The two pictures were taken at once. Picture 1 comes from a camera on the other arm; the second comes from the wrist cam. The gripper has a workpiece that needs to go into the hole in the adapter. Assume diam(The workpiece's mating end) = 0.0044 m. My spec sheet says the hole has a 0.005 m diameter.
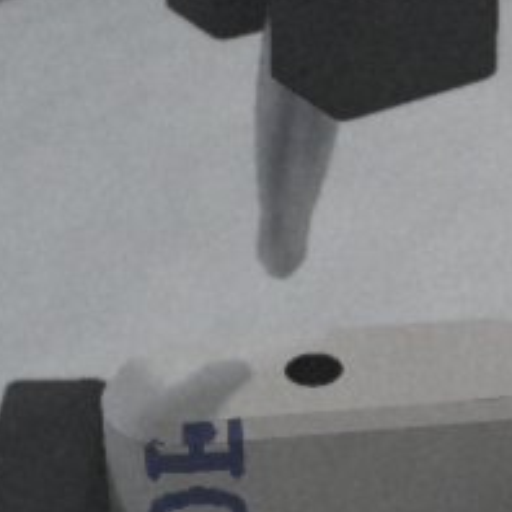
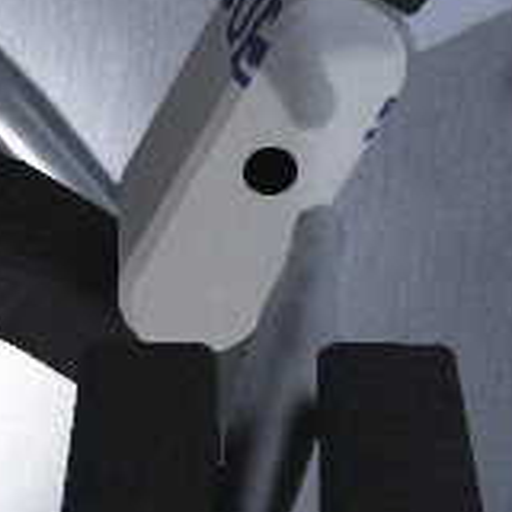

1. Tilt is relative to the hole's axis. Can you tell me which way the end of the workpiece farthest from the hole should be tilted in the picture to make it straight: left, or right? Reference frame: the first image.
Left

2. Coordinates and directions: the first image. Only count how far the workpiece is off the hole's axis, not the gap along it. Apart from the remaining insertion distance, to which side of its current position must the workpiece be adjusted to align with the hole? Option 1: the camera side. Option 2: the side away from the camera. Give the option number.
1

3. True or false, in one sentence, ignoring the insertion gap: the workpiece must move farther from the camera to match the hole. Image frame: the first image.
False, it must not move farther from the camera.

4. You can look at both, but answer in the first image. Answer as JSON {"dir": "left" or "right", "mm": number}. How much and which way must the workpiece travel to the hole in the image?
{"dir": "right", "mm": 3}

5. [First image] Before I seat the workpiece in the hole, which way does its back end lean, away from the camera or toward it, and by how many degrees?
Toward the camera, by 13.7 degrees.
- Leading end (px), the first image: [278, 268]
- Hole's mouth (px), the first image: [313, 369]
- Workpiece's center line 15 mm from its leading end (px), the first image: [296, 124]
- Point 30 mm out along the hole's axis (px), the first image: [296, 30]
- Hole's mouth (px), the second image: [270, 171]
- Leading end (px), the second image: [323, 217]
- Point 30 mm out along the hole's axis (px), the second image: [311, 420]
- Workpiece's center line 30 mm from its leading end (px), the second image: [258, 488]
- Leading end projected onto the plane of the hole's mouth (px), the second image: [312, 163]
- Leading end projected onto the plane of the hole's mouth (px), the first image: [283, 351]
